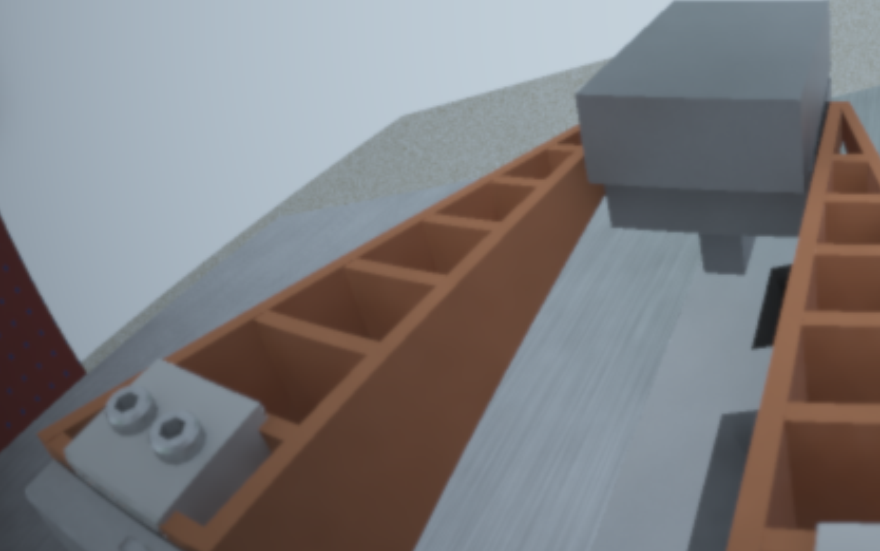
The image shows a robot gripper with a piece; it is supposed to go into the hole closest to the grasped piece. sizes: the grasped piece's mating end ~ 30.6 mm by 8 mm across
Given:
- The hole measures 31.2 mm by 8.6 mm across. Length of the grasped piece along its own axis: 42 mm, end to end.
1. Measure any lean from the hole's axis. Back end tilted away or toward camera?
toward
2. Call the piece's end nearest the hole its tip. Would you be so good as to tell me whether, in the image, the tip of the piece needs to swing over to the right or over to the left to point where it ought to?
It needs to swing 15° over to the right.
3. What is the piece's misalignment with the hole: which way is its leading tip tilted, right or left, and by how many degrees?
Left, 15 degrees
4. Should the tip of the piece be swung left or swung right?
It should be swung right.
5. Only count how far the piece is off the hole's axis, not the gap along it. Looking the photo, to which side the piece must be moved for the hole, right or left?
Right
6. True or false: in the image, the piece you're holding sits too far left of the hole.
True
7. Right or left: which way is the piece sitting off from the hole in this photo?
left
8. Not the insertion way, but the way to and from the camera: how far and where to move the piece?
6.3 mm farther from the camera
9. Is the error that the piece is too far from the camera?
No
